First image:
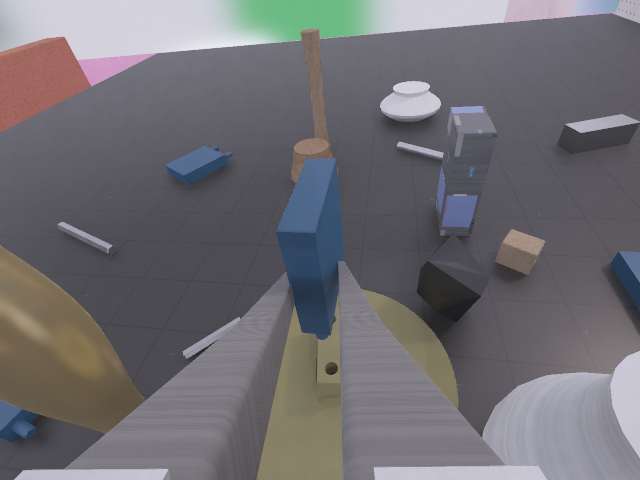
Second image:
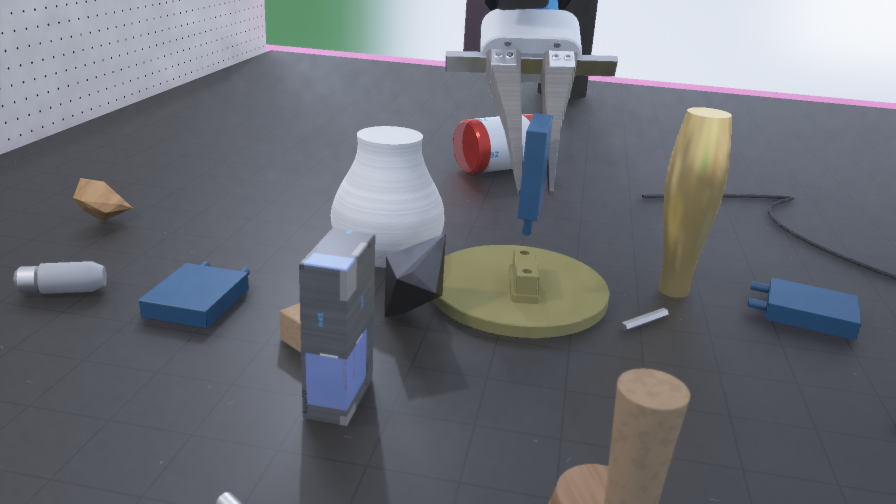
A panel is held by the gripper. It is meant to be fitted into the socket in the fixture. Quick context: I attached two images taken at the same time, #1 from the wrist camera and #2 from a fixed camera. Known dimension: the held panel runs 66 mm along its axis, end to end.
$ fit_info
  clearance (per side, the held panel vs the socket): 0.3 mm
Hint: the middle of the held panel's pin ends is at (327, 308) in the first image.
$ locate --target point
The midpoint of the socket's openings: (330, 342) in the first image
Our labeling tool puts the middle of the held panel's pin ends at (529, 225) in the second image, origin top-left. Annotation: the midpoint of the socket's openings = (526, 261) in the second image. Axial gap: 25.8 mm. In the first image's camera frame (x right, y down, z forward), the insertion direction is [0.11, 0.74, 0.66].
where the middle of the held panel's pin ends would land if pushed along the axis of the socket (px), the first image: (332, 338)
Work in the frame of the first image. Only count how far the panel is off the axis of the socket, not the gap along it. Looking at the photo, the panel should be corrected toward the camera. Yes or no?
Yes
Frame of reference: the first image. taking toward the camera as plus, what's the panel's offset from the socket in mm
-2 mm
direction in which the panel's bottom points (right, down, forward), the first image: [0.11, 0.74, 0.66]
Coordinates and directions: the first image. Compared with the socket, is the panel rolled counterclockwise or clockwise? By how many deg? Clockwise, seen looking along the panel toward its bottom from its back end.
10 deg clockwise
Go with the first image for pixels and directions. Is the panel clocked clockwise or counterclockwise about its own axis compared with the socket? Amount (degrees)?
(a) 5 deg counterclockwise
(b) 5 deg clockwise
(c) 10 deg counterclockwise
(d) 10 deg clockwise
d
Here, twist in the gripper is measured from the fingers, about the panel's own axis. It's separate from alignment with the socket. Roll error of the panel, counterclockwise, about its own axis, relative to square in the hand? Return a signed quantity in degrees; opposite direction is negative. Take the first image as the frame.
-10
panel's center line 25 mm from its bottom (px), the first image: (322, 271)
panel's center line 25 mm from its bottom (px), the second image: (533, 187)
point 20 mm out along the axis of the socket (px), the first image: (327, 319)
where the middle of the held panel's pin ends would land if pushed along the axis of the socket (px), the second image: (524, 263)
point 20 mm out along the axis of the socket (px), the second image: (529, 232)
